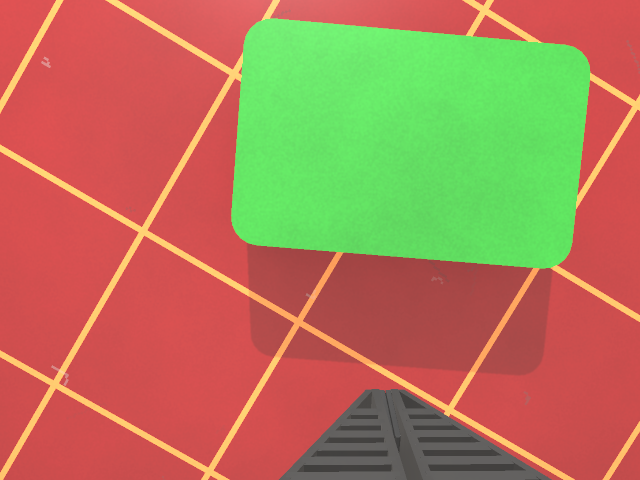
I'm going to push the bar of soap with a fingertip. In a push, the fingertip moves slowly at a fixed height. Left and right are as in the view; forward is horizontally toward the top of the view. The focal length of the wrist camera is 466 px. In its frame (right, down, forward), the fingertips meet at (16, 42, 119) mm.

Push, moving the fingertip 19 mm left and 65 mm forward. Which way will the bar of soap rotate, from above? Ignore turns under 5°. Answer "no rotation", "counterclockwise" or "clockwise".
clockwise
